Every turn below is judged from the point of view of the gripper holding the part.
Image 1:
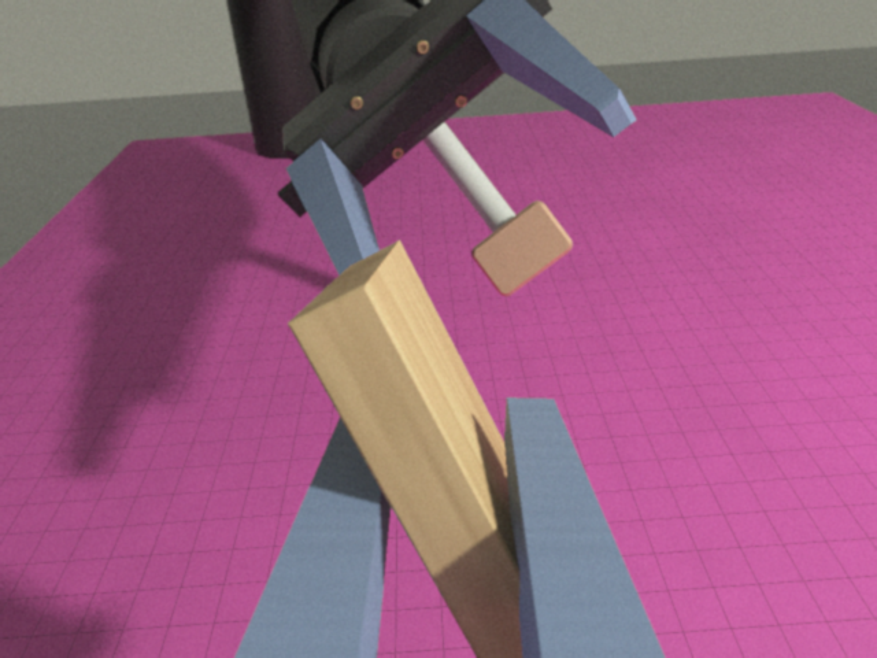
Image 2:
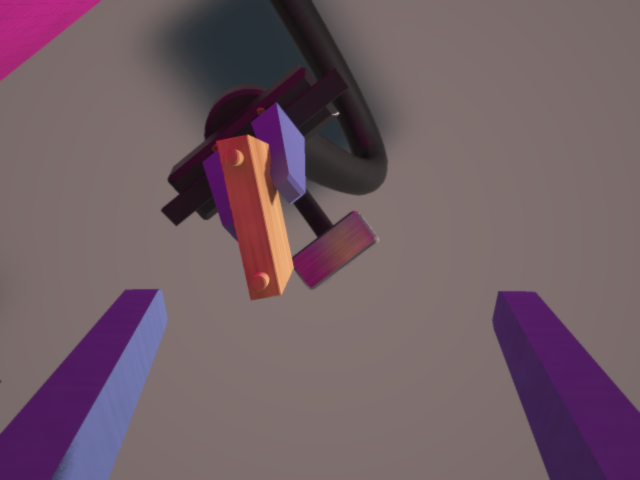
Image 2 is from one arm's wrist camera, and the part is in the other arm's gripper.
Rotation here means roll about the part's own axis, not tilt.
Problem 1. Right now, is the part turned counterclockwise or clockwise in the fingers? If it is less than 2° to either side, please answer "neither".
counterclockwise
